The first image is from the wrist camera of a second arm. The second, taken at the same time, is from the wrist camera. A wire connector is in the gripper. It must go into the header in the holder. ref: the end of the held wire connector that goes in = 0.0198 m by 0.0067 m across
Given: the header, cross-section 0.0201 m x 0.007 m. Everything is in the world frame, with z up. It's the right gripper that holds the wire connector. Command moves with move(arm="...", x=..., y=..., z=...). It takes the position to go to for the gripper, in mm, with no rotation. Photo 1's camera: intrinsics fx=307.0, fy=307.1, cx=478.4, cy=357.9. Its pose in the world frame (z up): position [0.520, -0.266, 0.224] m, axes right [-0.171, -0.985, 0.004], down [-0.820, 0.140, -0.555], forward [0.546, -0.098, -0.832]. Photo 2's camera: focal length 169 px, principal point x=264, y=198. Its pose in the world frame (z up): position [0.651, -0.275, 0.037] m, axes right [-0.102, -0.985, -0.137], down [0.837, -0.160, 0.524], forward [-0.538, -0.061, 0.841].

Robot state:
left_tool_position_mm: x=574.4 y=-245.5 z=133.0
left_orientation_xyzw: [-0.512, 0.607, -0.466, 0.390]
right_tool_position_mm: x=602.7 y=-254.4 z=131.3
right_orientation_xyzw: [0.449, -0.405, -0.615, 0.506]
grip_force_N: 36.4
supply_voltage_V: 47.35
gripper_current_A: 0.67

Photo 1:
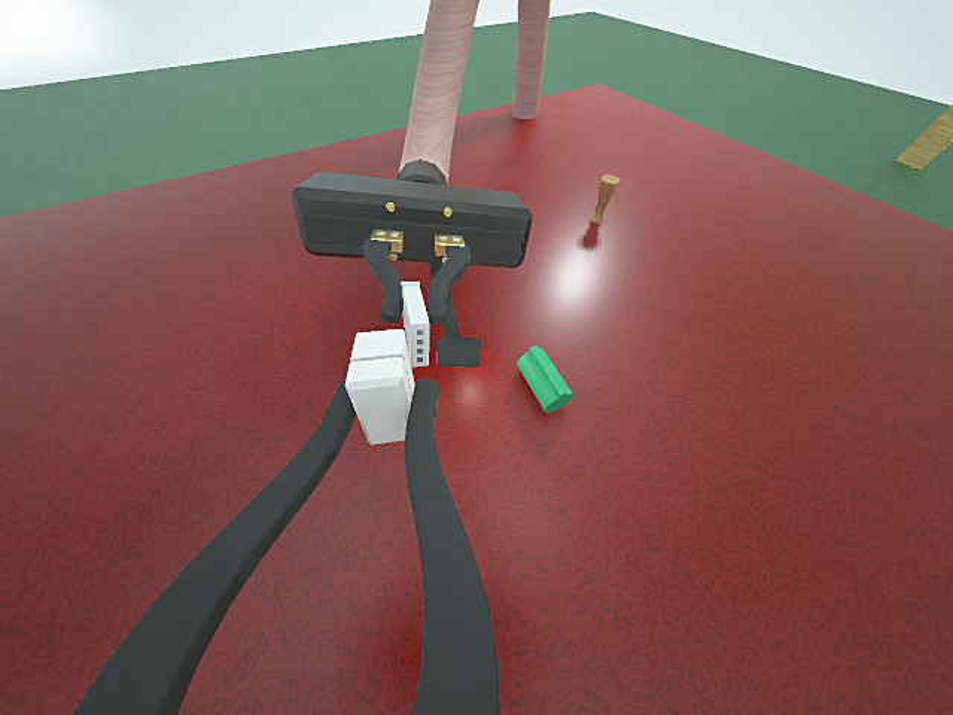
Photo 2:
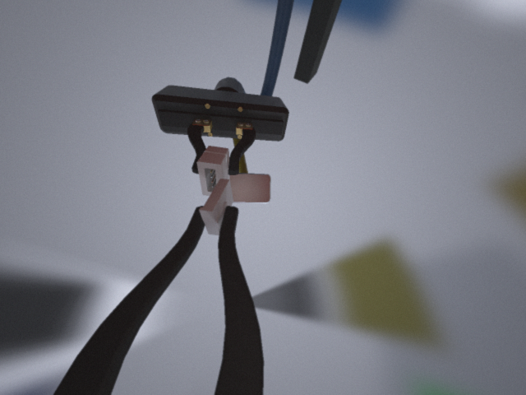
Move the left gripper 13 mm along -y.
move(arm="left", x=574.4, y=-258.5, z=133.0)
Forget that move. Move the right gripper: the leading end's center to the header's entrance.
move(arm="right", x=598.6, y=-242.6, z=129.4)
